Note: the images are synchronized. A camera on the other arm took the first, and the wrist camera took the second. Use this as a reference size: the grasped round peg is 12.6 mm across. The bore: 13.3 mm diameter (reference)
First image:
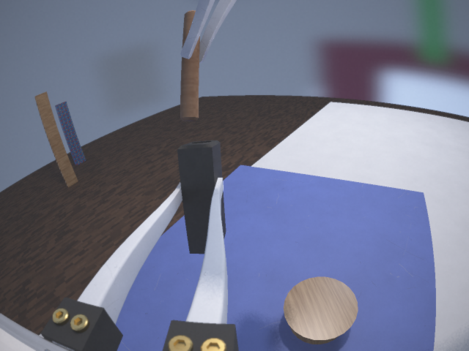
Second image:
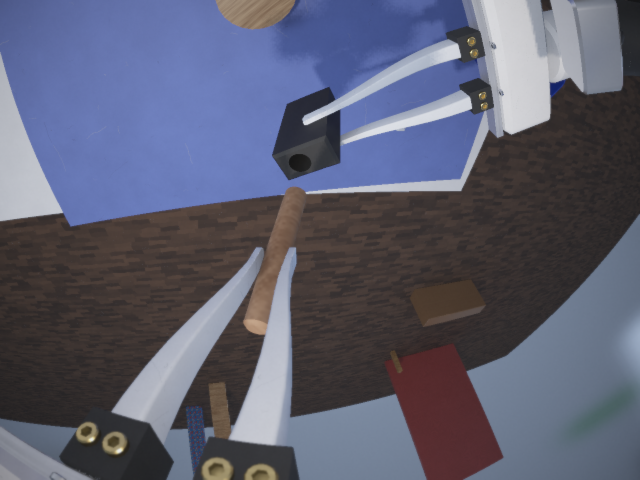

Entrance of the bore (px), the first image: (201, 142)
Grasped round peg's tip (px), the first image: (189, 120)
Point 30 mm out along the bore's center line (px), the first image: (198, 97)
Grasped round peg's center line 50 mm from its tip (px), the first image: (190, 53)
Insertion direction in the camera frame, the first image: [0.05, 0.98, 0.21]
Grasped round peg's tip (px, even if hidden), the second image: (296, 192)
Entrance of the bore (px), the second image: (299, 162)
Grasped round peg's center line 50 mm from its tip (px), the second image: (275, 263)
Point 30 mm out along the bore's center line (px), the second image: (294, 197)
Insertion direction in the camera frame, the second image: [0.05, -0.77, 0.64]
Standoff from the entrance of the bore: 15 mm
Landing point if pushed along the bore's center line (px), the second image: (299, 176)
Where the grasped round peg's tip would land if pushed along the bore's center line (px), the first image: (190, 142)
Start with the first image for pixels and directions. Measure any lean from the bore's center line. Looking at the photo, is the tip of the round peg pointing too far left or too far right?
It's pointing too far left.
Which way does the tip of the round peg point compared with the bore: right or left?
Left
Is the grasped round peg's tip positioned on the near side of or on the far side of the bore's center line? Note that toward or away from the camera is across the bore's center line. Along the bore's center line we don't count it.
Far side
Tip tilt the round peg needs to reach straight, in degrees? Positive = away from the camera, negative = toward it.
+5°
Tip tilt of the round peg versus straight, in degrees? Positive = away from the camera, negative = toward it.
-5°
